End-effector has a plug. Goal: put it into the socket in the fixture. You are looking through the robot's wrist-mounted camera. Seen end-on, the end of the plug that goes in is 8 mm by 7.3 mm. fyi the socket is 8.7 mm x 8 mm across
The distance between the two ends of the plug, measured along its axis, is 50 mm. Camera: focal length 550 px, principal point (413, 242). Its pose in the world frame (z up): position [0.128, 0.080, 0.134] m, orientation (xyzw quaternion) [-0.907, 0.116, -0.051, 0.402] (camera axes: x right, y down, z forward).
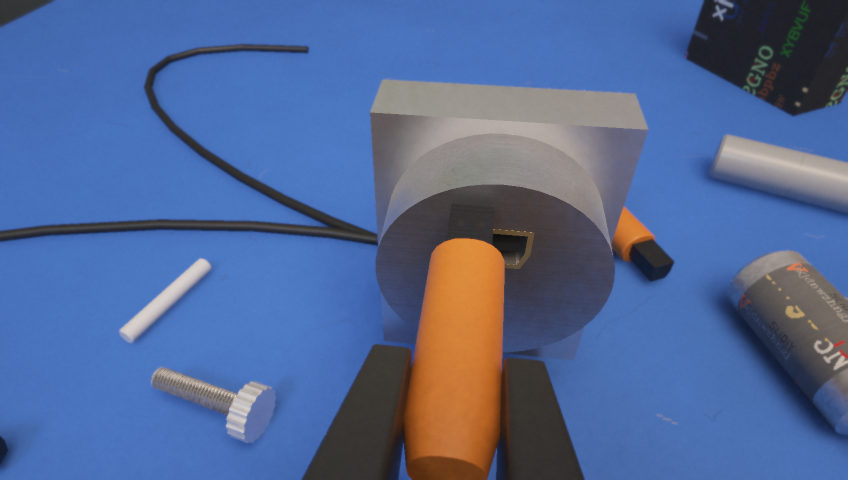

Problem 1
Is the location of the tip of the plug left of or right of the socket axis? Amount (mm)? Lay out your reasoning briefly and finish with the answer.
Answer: Leading end at (471, 219), socket at (503, 249)
Gap along the axis ≈ 1.5 mm
Pushed straight in, it lands at (471, 214)
Its miss has a component of 32.9 px left
Scale that way ≈ 5.08 px/mm
Offset = 32.9 / 5.08 = 6.5 mm
Answer: Left, 6.5 mm

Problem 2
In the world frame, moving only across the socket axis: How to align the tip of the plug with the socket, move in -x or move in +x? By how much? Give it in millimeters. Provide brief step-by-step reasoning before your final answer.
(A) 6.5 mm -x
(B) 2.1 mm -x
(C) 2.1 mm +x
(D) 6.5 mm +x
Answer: Move right ≈ 6.5 mm, along [0.93, -0.37, 0.06]
Move away from the camera ≈ 8.8 mm, along [0.05, -0.02, -1.00]
x: 6.5 × 0.93 + 8.8 × 0.05 = 6.5 mm
Answer: D

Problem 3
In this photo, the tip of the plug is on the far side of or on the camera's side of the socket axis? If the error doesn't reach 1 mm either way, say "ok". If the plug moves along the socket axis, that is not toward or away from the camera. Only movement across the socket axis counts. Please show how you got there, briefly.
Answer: Leading end at (471, 219), socket at (503, 249)
Gap along the axis ≈ 1.5 mm
Pushed straight in, it lands at (471, 214)
Its miss has a component of 33.7 px towards the camera
Scale that way ≈ 3.82 px/mm
Offset = 33.7 / 3.82 = 8.8 mm
Answer: Camera's side

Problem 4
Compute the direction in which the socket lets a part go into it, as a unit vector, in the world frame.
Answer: [0.37, 0.93, 0.00]

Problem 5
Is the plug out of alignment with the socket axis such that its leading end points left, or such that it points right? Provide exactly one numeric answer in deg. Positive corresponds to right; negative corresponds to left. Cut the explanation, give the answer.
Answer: 1

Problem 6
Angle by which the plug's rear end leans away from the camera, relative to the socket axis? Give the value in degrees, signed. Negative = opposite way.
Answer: 0

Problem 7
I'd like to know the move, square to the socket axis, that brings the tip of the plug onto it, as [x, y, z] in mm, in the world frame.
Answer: [6.5, -2.6, -8.4]

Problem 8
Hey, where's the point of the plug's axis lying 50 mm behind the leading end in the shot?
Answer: (446, 472)

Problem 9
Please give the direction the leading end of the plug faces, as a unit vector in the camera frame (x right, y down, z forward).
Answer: [0.14, -0.66, 0.74]

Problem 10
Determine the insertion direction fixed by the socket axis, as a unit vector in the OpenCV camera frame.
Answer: [0.13, -0.67, 0.74]

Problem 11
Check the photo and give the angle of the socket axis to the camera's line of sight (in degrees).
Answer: 42°

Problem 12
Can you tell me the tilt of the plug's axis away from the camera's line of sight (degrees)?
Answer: 39°

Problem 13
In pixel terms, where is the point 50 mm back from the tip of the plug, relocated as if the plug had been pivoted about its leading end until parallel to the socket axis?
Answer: (452, 473)
